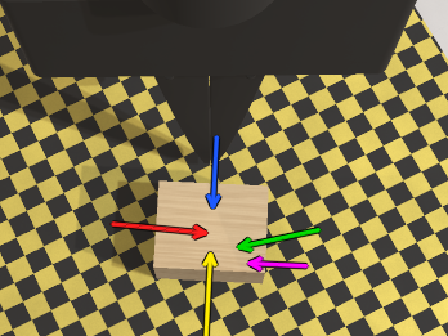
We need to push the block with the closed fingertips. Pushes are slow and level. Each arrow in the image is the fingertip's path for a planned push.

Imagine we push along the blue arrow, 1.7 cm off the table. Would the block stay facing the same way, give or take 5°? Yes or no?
Yes

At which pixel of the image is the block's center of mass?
(211, 233)

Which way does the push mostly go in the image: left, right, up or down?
down

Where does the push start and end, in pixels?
From (216, 137) to (212, 206)
